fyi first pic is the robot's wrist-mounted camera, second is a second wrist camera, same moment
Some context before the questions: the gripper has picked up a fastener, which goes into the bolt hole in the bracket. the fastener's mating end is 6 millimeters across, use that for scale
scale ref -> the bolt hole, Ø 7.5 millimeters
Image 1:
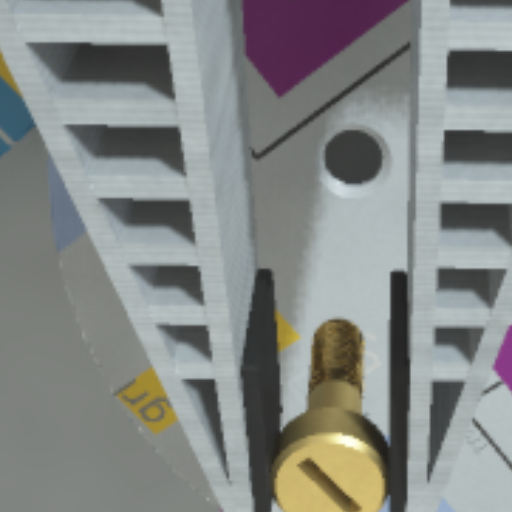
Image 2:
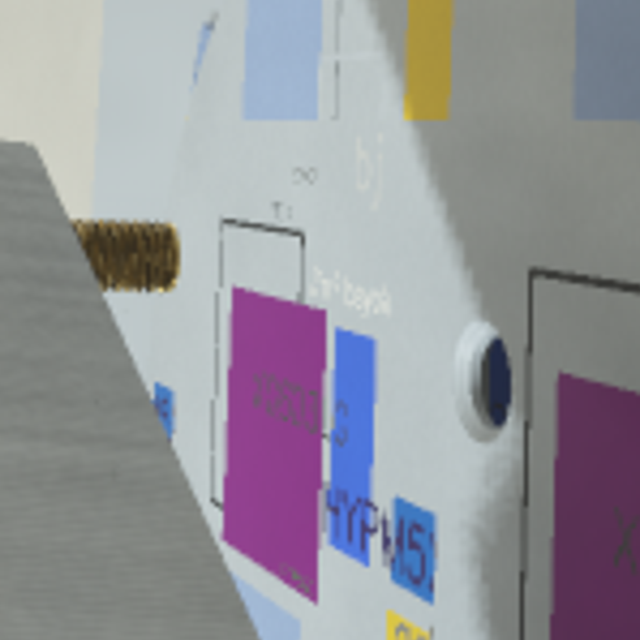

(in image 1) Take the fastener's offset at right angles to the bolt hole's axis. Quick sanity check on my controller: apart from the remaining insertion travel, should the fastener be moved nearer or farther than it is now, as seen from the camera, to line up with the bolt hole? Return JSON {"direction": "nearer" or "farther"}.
{"direction": "nearer"}
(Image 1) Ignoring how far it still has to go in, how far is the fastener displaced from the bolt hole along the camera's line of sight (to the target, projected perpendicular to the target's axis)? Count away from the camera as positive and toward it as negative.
+13 mm
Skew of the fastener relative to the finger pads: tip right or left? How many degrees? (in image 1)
0 degrees
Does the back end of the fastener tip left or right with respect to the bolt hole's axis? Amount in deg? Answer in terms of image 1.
0 degrees
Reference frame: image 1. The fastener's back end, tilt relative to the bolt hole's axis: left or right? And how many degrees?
0 degrees
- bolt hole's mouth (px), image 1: (352, 161)
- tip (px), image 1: (338, 339)
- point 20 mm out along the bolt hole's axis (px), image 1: (349, 225)
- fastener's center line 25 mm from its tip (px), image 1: (331, 464)
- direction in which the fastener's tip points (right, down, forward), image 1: [-0.03, -0.56, 0.82]
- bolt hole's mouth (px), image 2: (481, 381)
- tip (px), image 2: (170, 257)
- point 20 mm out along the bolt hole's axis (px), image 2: (247, 378)
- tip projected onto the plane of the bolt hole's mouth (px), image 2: (432, 265)
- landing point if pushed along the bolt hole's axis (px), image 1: (343, 253)
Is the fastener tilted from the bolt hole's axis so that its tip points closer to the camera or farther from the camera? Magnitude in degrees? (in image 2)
0 degrees
